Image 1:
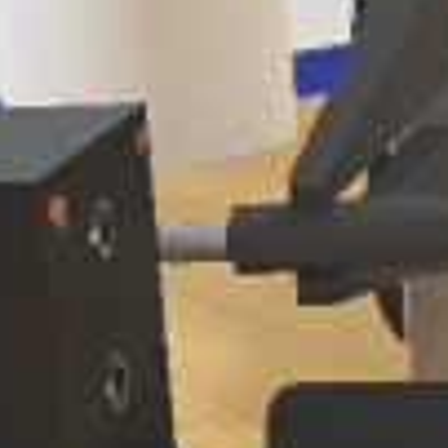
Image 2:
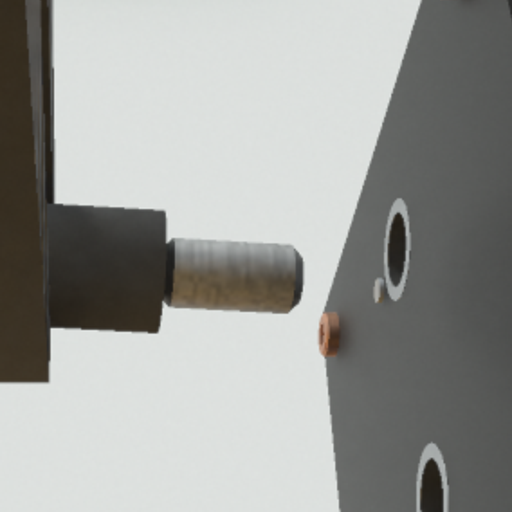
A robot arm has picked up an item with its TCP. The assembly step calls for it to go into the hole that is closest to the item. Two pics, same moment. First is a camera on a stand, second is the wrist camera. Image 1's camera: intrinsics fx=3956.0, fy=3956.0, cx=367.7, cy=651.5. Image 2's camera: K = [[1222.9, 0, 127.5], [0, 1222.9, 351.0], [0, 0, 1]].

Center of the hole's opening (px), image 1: (104, 228)
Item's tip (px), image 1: (158, 244)
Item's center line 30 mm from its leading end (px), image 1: (372, 232)
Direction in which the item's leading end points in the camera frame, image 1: [-0.98, 0.03, 0.18]
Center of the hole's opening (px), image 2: (397, 249)
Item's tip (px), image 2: (299, 279)
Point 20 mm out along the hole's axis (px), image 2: (145, 243)
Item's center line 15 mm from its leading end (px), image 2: (110, 269)
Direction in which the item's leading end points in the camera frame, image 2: [1.00, 0.05, 0.05]
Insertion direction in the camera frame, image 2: [1.00, 0.02, 0.03]
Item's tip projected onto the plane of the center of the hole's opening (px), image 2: (396, 282)
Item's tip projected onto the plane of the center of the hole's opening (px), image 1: (103, 246)
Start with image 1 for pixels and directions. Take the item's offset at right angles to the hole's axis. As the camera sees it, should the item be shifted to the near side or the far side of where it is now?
the far side
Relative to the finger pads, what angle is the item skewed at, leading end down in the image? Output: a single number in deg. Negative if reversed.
+1
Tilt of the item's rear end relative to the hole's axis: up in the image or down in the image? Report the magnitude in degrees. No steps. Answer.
Up, 1°
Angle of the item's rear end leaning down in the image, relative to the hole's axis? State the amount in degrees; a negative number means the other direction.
-1
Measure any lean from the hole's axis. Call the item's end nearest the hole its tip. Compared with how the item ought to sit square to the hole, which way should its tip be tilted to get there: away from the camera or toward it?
Away from the camera
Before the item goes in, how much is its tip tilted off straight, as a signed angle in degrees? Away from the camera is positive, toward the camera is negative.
-2°
